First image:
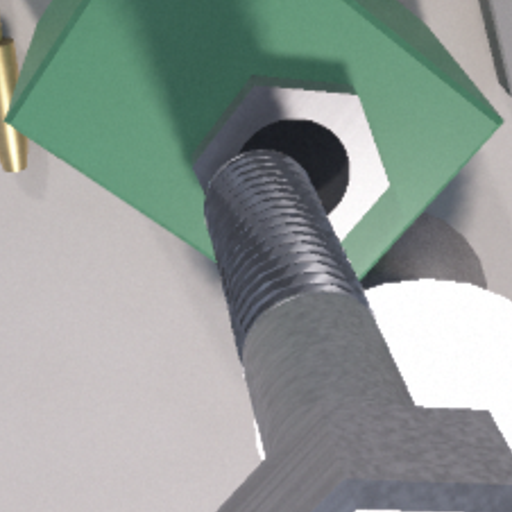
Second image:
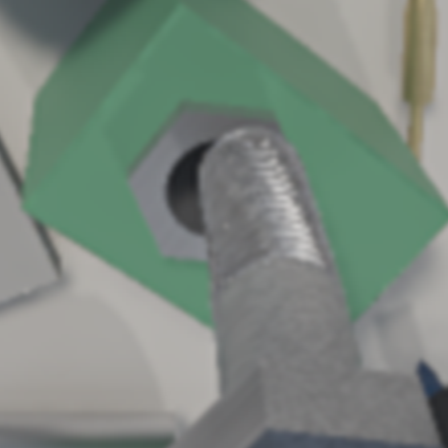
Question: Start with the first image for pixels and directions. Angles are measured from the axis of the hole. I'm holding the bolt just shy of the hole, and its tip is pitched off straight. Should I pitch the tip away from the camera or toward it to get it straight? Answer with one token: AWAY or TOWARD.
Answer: AWAY
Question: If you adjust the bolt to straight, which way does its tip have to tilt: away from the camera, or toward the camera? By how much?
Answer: Away from the camera, 2 degrees
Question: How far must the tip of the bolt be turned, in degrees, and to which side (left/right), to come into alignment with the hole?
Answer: 3 degrees, right
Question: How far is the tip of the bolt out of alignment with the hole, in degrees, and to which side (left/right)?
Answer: 3 degrees, left
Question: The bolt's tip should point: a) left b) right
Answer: b
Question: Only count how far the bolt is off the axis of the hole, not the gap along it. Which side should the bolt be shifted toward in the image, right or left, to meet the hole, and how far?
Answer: Right, 6.6 mm
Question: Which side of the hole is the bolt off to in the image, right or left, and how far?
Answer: Left, 6.6 mm
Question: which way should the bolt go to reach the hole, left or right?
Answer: right
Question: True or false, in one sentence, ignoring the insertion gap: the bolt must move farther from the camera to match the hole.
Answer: False, it must not move farther from the camera.
